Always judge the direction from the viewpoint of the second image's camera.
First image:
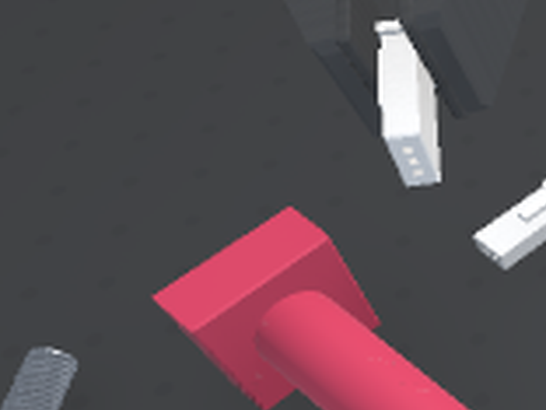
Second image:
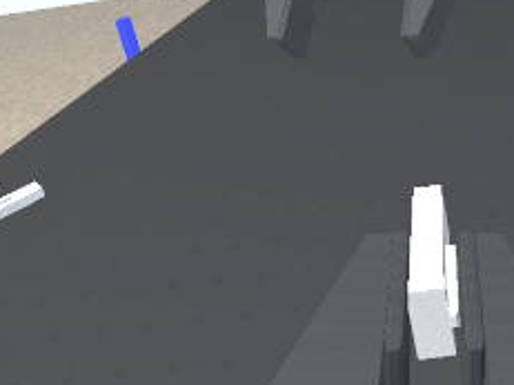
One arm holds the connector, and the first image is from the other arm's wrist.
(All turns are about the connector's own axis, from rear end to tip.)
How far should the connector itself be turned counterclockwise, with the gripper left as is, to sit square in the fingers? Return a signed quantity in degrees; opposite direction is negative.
-8.7

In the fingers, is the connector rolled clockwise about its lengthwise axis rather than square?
no
